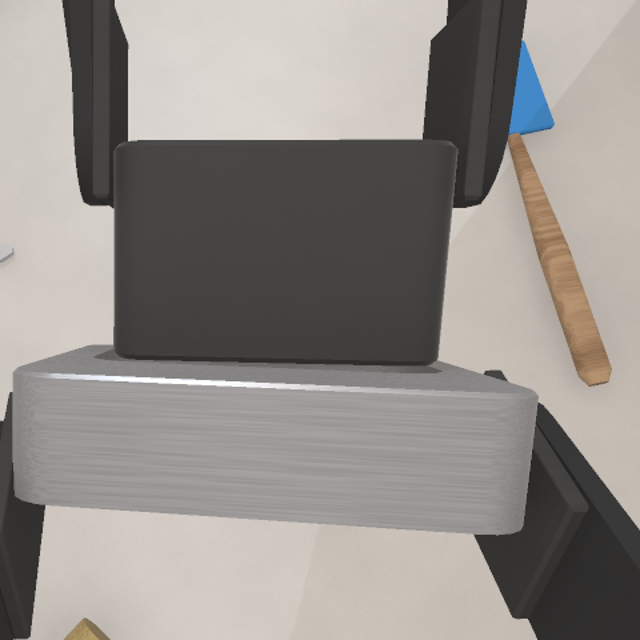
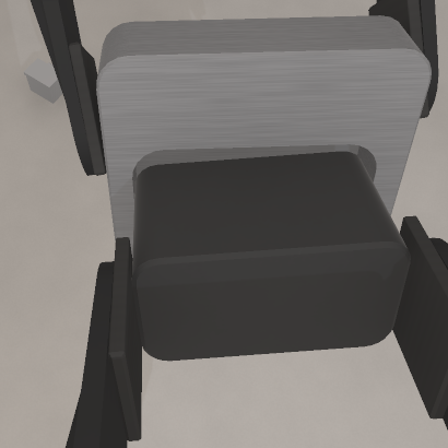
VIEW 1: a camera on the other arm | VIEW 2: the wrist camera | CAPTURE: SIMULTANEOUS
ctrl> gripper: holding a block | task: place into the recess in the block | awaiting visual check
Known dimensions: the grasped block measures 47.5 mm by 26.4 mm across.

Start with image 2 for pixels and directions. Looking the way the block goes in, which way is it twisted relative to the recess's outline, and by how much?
Counterclockwise, 2.5°
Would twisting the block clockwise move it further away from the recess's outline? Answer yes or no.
No
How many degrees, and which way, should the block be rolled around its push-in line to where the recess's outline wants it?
2.5° clockwise.
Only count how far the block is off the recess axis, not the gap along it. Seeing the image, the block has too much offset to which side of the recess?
The left
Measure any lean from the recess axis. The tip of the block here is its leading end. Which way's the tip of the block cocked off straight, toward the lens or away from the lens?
Away
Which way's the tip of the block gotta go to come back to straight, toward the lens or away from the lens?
Toward
